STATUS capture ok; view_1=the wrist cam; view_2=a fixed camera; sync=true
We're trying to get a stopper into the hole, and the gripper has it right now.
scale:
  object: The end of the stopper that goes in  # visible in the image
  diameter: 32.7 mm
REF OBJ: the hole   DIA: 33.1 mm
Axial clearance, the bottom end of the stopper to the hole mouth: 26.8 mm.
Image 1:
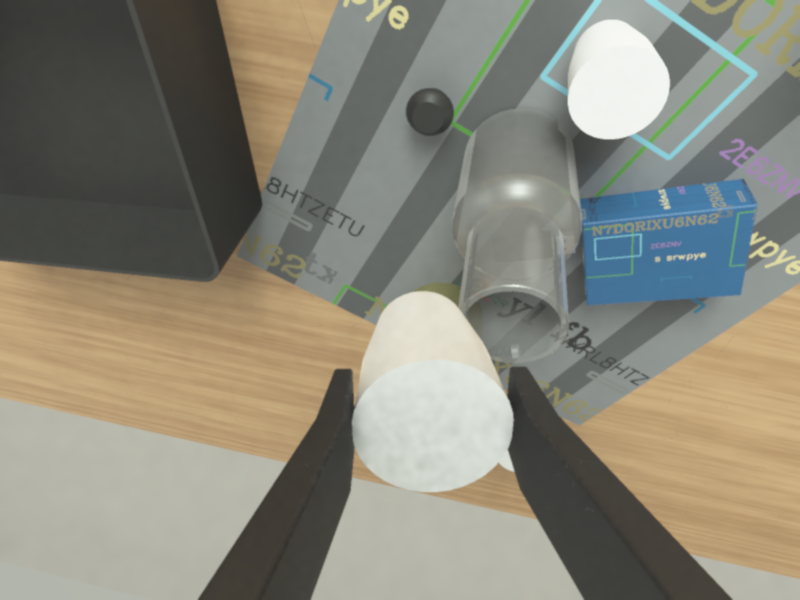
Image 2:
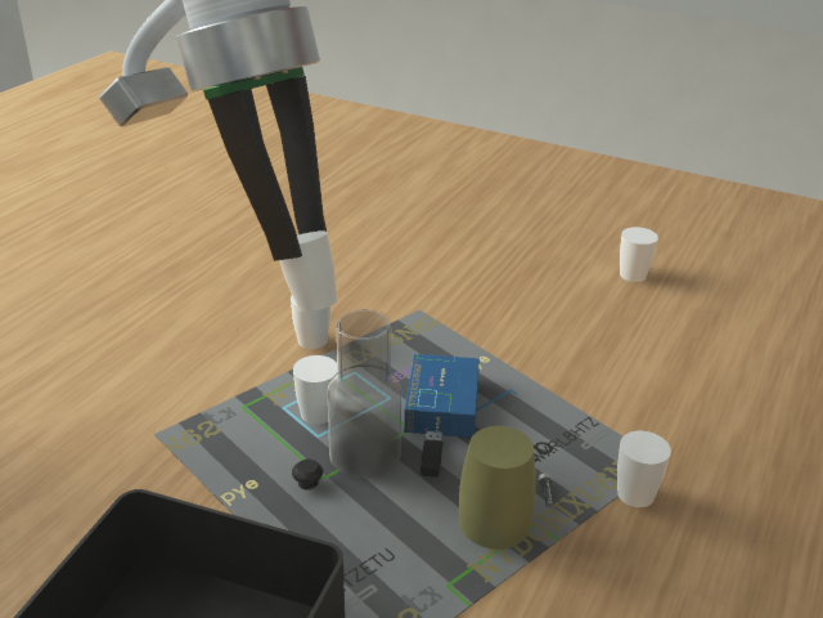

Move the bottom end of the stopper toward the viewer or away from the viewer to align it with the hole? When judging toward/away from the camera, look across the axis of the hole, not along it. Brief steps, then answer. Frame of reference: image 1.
Image 1: leading end at (421, 332), hole at (511, 327)
Image 2: leading end at (318, 305), hole at (363, 323)
Let g be the gap along the axis, d the offset away from image 1's camera, and s the offset to the right in image 1
s ≈ -27.7 mm
In image 1 it looks 2.7 mm out along the axis: 0.71 g + 0.7 d + 0.07 s = 2.7
In image 2 it looks 12.5 mm out along the axis: 0.83 g - 0.22 d + 0.51 s = 12.5
Solving: g = 26.7 mm, d = -20.4 mm
Final answer: Away

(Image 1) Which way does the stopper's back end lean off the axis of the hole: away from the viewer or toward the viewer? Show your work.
If it were straight, the stopper would be seen about 47° from end-on
It's seen about 28° from end-on
Its back end leans 47 - 28 = 19° toward the viewer, so its leading end points away from the viewer
Final answer: Toward

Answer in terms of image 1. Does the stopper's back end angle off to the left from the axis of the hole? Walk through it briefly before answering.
Leading end at (421, 332)
30 mm back along its center line: (428, 390)
If it were straight, that would be at (403, 418)
The difference has a component of 22.9 px to the right
At about 4.09 px/mm, that's 22.9 / 4.09 = 5.6 mm
Its back end leans asin(5.6 / 30) = 11° that way, so its leading end points to the left
Final answer: No
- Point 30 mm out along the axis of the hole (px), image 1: (508, 397)
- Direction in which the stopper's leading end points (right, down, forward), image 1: [-0.02, -0.41, 0.91]
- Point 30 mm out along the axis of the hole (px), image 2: (363, 286)
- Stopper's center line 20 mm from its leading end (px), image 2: (310, 276)
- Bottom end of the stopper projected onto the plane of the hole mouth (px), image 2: (319, 338)
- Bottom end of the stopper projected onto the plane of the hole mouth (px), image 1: (433, 273)

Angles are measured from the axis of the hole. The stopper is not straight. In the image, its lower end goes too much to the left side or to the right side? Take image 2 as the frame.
right

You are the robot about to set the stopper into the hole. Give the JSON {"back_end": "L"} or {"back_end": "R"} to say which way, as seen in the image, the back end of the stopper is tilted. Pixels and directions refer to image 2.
{"back_end": "L"}
